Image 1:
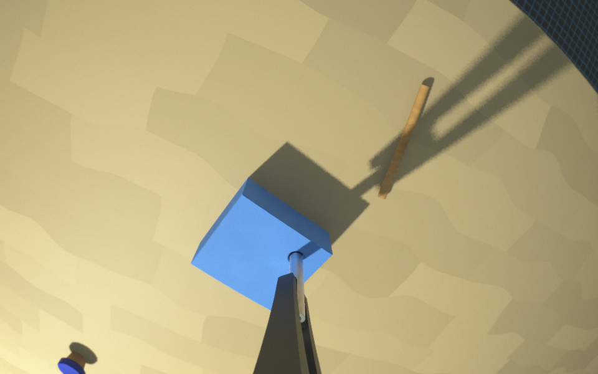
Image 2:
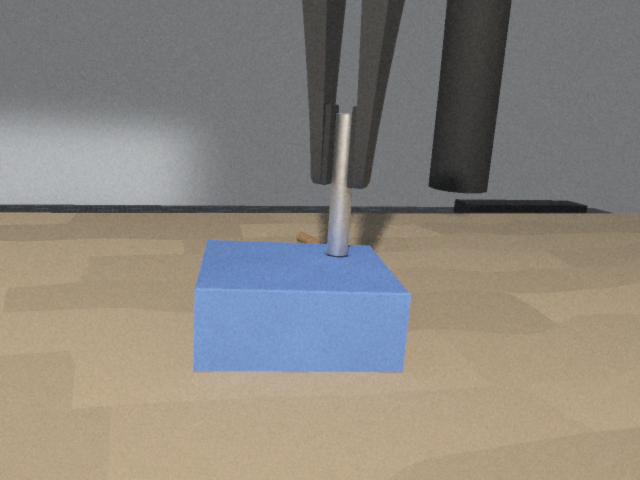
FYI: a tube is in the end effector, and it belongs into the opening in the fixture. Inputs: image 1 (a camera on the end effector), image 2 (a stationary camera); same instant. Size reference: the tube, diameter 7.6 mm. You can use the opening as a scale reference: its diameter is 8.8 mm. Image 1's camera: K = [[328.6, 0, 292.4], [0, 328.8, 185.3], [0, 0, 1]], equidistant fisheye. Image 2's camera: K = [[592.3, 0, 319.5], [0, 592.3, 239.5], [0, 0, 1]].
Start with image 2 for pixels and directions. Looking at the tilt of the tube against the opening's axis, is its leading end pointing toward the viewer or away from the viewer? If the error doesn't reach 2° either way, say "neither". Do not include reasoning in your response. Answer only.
neither
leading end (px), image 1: [296, 258]
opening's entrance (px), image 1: [296, 257]
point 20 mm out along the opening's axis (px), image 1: [296, 279]
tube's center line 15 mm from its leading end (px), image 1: [296, 273]
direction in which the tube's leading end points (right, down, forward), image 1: [0.00, -0.37, 0.93]
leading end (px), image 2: [337, 253]
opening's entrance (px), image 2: [336, 253]
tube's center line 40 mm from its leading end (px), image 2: [345, 141]
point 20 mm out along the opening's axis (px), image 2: [340, 199]
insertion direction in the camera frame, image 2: [-0.07, 0.97, 0.23]
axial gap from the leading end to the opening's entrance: 0.2 mm
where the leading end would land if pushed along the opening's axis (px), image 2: [336, 253]
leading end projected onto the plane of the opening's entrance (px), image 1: [296, 258]
